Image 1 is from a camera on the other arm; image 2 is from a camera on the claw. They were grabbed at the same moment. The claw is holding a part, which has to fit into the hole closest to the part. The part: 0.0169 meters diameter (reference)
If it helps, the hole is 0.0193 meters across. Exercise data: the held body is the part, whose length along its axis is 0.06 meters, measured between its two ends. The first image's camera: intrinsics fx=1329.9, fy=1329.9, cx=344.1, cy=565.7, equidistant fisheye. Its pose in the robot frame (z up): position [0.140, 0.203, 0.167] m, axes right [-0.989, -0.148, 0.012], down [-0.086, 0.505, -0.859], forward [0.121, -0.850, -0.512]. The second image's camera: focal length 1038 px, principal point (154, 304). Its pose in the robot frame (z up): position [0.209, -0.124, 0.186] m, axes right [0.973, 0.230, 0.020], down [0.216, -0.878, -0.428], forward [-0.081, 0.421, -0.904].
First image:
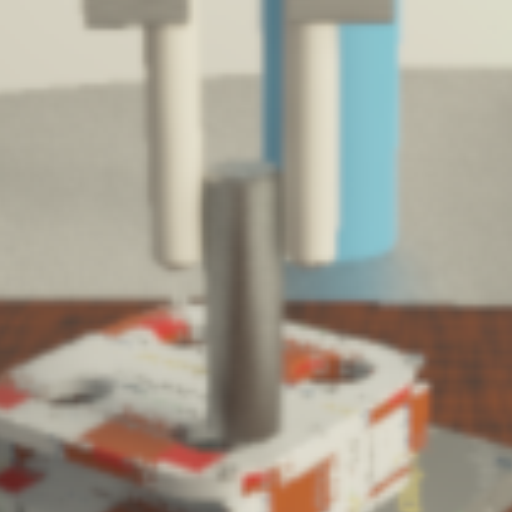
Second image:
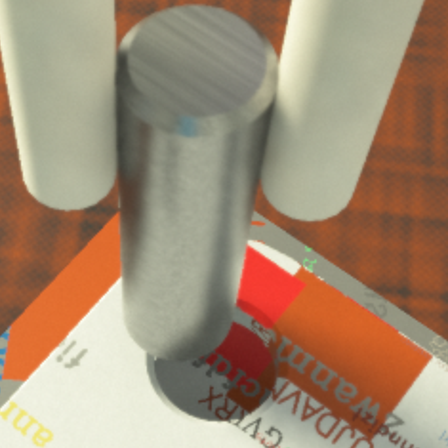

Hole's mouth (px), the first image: (218, 432)
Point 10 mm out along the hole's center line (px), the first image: (217, 391)
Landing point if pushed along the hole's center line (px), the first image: (245, 443)
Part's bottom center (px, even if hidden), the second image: (177, 313)
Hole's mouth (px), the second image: (217, 359)
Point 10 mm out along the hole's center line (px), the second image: (222, 332)
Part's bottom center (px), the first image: (245, 433)
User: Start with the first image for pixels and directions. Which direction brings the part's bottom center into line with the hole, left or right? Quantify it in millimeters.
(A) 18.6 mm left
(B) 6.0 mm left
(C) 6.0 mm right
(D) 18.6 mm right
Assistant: B
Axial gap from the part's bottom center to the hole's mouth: 2.5 mm
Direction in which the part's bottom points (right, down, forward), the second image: [-0.01, 0.43, 0.90]
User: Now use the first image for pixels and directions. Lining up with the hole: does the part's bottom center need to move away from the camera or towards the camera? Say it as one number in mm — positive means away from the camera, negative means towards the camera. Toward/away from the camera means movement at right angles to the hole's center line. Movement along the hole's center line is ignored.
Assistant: 6.4
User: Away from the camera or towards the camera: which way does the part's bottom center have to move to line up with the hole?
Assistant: Away
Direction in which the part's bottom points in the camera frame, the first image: [-0.02, 0.86, 0.52]
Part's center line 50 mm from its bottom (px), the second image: (192, 119)
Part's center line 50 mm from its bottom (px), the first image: (242, 215)
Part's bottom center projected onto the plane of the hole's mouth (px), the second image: (176, 320)
